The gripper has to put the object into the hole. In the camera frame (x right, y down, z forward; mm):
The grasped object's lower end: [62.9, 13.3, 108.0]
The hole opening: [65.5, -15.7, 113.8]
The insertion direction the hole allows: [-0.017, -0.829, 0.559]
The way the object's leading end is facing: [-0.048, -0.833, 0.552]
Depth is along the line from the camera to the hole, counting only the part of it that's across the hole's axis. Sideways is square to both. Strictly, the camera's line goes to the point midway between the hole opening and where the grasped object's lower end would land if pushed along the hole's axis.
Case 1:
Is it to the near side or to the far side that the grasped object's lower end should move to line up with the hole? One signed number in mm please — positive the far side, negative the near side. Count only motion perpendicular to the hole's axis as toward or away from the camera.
-7.4
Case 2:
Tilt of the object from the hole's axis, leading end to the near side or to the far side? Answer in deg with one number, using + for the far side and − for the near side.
-1
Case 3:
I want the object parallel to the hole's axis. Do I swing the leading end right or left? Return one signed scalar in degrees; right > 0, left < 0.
1
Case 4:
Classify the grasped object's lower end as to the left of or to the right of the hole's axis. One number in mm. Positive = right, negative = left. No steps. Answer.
-9.1
